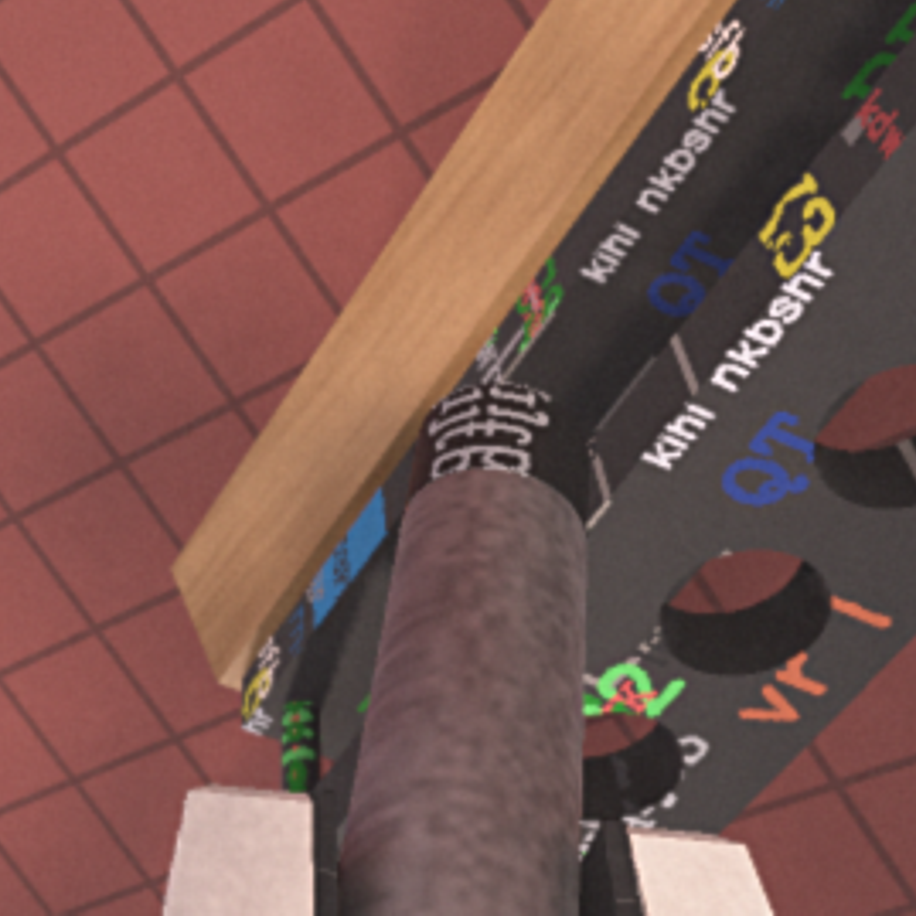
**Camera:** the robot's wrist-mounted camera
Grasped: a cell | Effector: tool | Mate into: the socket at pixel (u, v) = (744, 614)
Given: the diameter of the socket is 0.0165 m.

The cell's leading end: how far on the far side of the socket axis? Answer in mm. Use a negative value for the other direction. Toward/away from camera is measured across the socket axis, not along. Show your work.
Tip at (502, 450), socket at (744, 614)
Gap along the axis ≈ 5.4 mm
Pushed straight in, it lands at (493, 408)
Its miss has a component of 262.5 px to the near side
Scale that way ≈ 8.2 px/mm
Offset = 262.5 / 8.2 = 32.0 mm
So: -32.0

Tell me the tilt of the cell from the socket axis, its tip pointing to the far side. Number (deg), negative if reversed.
5

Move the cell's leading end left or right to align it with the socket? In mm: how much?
16.3 mm right

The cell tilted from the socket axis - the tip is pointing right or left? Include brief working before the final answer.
Tip at (502, 450)
30 mm back along its center line: (472, 740)
If it were straight, that would be at (567, 756)
The difference has a component of 85.2 px left
At about 15.14 px/mm, that's 85.2 / 15.14 = 5.6 mm
Its back end leans asin(5.6 / 30) = 11° that way, so its tip points right
So: Right
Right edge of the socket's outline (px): (831, 593)
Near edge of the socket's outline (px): (728, 553)
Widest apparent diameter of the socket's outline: 176 px
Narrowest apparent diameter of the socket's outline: 122 px
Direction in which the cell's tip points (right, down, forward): [0.18, -0.43, 0.88]
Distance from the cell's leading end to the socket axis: 35.9 mm
